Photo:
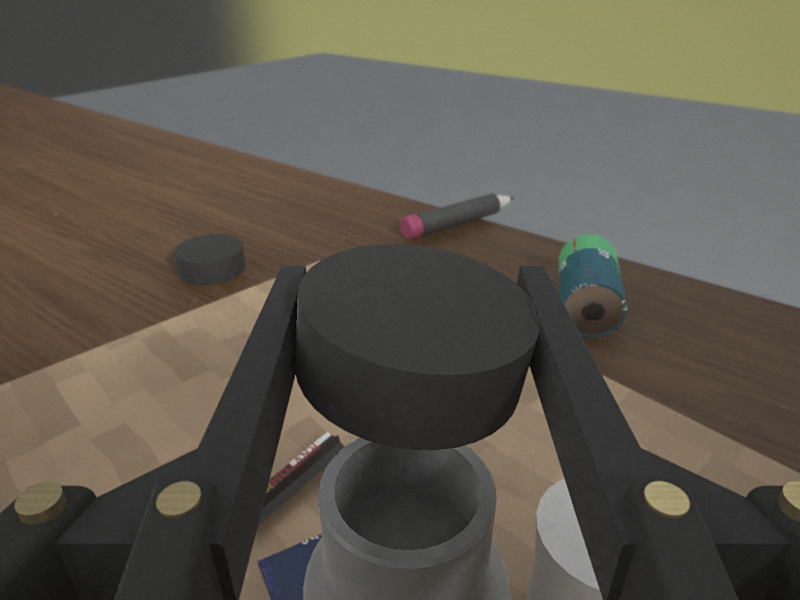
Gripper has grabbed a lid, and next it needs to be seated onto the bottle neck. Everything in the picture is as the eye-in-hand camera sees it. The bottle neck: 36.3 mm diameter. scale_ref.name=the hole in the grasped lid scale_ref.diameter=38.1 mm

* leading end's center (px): (408, 368)
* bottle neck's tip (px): (407, 486)
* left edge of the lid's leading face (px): (296, 356)
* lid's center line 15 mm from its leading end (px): (419, 300)
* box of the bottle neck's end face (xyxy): [321, 427, 493, 561]
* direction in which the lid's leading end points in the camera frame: [-0.13, 0.85, 0.51]
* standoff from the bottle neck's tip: 27 mm
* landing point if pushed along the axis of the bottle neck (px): (407, 469)

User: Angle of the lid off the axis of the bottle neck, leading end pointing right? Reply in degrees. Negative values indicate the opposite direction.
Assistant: -7.2

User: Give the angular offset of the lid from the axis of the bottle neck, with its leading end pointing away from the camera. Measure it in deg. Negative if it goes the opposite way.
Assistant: 0.2

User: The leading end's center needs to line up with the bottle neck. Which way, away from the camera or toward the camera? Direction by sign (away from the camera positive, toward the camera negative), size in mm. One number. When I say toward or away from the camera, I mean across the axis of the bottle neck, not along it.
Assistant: -4

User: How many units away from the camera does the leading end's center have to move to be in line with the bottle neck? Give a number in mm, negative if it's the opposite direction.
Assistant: -4
